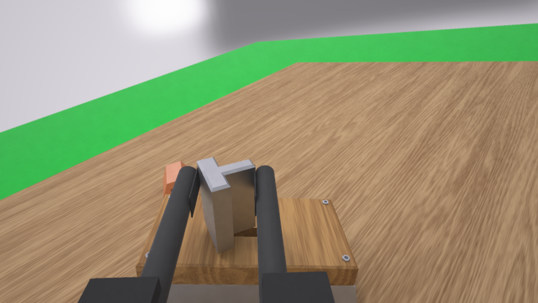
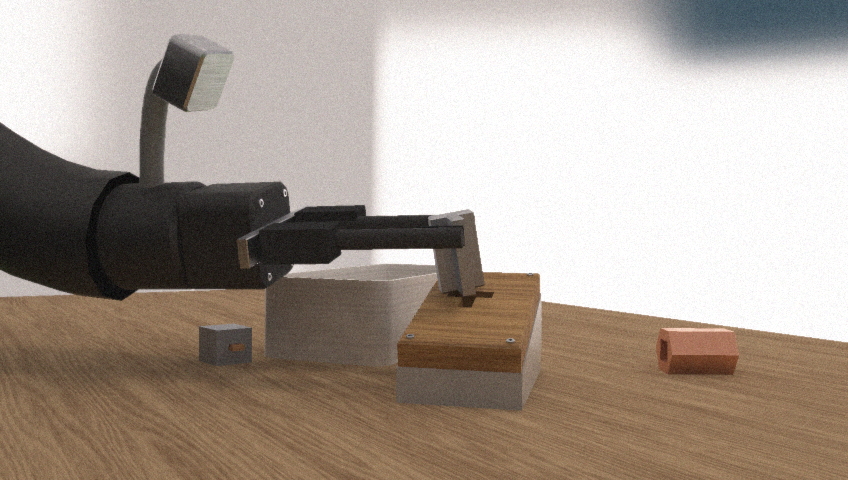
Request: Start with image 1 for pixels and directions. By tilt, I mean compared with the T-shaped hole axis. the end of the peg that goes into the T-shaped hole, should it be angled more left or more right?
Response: left
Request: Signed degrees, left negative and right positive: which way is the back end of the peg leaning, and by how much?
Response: -4°
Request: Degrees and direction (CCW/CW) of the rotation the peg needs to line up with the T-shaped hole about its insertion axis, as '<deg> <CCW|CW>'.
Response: 23 CW
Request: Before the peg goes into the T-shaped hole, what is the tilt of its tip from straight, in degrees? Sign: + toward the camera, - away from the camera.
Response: -8°
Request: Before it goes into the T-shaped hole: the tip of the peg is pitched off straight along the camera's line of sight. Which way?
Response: Away from the lens
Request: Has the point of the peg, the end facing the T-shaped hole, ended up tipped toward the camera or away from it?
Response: Away from it
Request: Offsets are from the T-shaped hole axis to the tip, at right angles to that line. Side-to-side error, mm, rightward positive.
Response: -4 mm
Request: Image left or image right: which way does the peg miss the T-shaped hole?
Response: Image left
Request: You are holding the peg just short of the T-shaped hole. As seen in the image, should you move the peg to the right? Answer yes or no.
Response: Yes
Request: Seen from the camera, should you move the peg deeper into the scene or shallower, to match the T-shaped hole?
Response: Deeper
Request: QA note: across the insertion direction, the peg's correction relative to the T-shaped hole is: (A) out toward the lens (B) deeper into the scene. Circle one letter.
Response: B
